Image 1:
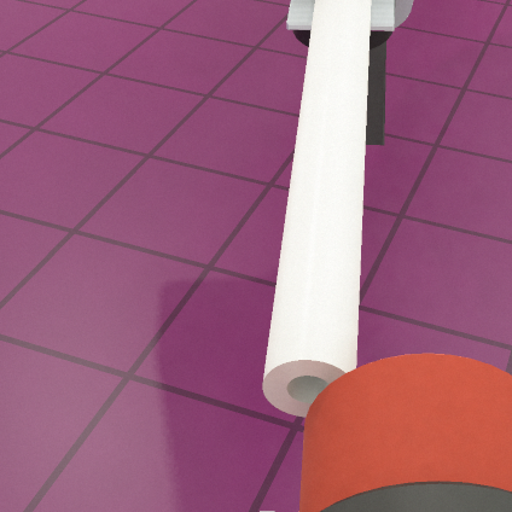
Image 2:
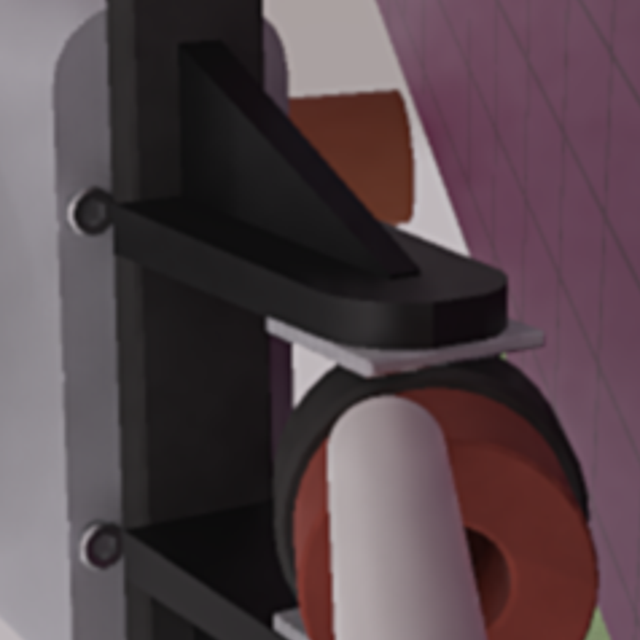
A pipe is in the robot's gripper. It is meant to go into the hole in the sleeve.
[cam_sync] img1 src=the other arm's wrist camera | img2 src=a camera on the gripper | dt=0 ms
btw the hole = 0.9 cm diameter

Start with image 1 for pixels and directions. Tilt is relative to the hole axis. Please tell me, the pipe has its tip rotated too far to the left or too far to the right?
Too far to the left.
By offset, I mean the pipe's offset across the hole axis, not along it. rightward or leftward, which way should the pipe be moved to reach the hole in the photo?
rightward
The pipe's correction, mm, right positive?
10 mm
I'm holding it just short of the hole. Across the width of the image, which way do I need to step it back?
To the right.
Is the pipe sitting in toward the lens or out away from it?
in
